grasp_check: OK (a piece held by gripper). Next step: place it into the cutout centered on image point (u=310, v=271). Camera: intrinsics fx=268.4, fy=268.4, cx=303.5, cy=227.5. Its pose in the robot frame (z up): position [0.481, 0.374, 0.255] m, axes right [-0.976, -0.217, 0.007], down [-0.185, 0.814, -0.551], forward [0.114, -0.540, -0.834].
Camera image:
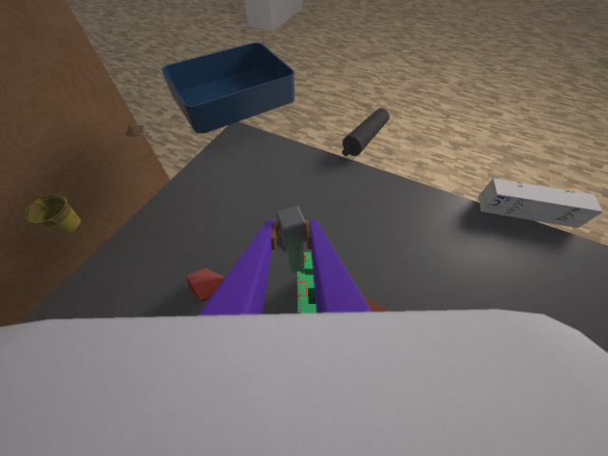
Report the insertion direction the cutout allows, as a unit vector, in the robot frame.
[0.00, 0.00, -1.00]
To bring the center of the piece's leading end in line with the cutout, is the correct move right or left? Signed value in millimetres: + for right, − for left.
11.0
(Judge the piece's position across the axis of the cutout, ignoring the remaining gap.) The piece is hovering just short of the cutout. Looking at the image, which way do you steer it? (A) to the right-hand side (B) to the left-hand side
A
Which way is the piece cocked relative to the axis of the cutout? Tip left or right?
right
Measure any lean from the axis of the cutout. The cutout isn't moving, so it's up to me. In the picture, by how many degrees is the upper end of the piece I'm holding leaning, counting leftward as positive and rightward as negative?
2°
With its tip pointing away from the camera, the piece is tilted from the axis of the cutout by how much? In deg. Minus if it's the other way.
-1
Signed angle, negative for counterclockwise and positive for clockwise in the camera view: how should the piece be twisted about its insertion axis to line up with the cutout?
19°
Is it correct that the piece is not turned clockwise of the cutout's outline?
Yes
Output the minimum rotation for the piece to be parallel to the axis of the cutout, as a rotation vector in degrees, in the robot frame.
[-1, -2, 0]
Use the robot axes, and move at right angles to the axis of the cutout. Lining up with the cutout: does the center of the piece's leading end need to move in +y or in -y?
-y
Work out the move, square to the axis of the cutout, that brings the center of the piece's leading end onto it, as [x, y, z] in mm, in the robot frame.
[-9.2, -9.8, 0.0]
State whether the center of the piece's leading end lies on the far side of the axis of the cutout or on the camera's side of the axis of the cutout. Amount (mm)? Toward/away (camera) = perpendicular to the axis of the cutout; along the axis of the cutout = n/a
camera's side, 7.7 mm
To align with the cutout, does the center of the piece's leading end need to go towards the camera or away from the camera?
away
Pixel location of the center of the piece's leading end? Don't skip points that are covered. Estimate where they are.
(296, 269)
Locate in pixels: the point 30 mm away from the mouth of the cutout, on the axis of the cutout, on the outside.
(312, 254)
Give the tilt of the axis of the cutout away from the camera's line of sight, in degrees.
24°
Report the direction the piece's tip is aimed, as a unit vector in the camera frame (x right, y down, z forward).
[0.03, 0.57, 0.82]
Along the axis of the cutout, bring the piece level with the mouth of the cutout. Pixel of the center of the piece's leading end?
(297, 280)
